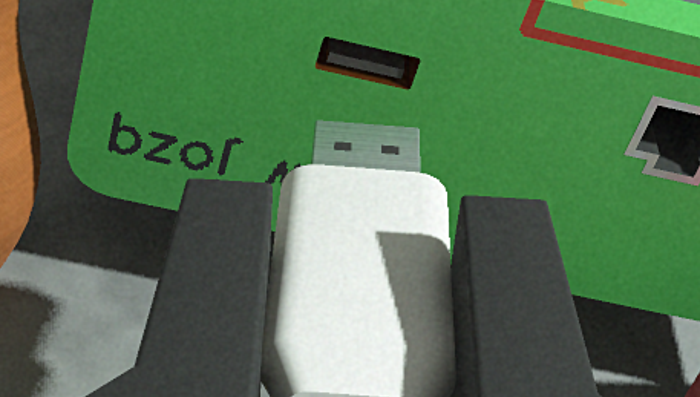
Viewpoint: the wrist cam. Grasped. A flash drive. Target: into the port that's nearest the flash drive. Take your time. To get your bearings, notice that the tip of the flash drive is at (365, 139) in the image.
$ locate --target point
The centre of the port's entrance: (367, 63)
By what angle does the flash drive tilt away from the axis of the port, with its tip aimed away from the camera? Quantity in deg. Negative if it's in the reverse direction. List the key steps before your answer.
If it were straight, the flash drive would be seen about 36° from end-on
It's seen about 30° from end-on
Its back end leans 36 - 30 = 6° towards the camera, so its tip points away from the camera
Final answer: +6
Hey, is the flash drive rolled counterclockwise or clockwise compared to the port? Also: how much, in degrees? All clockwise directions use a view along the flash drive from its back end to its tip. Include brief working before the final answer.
Across its tip, its midline runs from (313, 136) to (417, 143)
Matched to the port, that would run from (315, 127) to (415, 152)
So it's rolled about 11° counterclockwise
Final answer: counterclockwise, 11°
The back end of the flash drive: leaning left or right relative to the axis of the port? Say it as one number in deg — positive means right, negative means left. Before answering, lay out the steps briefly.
Tip at (365, 139)
30 mm back along its center line: (360, 292)
If it were straight, that would be at (365, 319)
The difference has a component of 5.1 px left
At about 10.1 px/mm, that's 5.1 / 10.1 = 0.5 mm
Its back end leans asin(0.5 / 30) = 1° that way, so its tip points right
Final answer: -1
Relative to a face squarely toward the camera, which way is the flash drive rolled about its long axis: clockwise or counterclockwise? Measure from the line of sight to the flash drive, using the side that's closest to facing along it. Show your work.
Across its tip, its midline runs from (313, 136) to (417, 143)
Square to the camera, that would run from (313, 138) to (417, 141)
So it's rolled about 3° clockwise
Final answer: clockwise
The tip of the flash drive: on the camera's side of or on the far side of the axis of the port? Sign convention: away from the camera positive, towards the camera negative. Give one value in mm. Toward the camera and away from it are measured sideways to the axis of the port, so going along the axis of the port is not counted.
-0.1
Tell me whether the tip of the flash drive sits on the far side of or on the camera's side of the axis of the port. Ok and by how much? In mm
camera's side, 0.1 mm
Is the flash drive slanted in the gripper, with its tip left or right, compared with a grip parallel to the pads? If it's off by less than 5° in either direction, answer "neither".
neither
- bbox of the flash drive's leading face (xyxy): [312, 119, 419, 160]
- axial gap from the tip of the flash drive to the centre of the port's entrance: 16.0 mm
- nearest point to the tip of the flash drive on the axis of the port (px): (367, 140)
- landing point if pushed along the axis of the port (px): (366, 63)
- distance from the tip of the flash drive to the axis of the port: 0.2 mm
